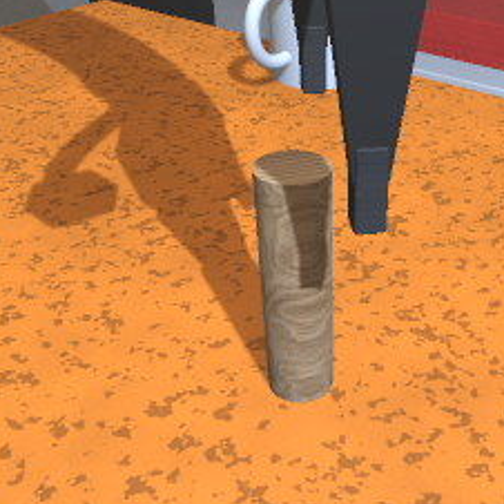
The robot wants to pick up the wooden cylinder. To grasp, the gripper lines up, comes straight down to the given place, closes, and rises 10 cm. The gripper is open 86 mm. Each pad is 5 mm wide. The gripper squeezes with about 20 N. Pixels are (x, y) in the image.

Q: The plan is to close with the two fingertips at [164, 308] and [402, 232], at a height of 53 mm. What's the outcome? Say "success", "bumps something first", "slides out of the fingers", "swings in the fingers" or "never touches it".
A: success
